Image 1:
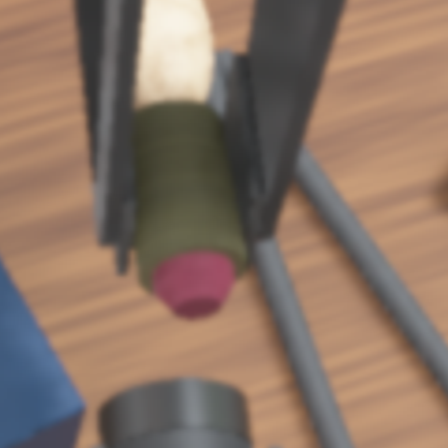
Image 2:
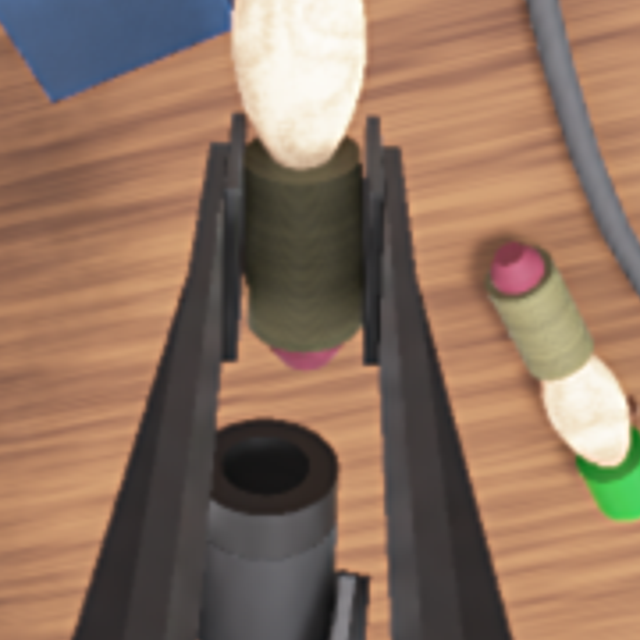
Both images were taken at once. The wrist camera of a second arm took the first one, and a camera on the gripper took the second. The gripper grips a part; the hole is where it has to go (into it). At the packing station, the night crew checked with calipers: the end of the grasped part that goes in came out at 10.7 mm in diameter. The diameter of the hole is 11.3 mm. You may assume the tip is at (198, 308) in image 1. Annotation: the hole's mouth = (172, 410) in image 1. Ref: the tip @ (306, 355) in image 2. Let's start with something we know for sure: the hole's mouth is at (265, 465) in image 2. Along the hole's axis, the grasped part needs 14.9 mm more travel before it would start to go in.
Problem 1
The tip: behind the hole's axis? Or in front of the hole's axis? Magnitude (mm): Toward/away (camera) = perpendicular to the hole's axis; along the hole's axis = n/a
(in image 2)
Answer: behind, 2.1 mm
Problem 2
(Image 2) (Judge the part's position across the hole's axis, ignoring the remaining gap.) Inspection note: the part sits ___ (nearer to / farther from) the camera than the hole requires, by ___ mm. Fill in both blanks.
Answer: Farther from, 2.1 mm
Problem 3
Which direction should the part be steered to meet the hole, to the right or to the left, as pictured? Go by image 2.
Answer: It should be steered to the left.
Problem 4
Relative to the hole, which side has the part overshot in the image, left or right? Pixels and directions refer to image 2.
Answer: Right
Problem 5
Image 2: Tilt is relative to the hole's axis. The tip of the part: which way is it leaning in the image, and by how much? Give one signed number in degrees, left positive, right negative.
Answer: -2.4°
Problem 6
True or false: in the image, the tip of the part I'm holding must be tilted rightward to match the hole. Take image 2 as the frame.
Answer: False
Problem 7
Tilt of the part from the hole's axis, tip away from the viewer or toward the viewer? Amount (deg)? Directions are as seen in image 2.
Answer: toward, 0.5°
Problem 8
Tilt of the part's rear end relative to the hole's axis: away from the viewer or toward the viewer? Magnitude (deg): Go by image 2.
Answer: away, 0.5°
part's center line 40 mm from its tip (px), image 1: (158, 58)
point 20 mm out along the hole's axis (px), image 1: (158, 267)
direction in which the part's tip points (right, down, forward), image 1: [0.14, 0.82, -0.55]
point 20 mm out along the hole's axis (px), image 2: (267, 329)
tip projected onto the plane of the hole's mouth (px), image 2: (303, 455)
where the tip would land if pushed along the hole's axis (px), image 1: (210, 415)
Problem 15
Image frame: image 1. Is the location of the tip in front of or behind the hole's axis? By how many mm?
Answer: behind, 2.7 mm
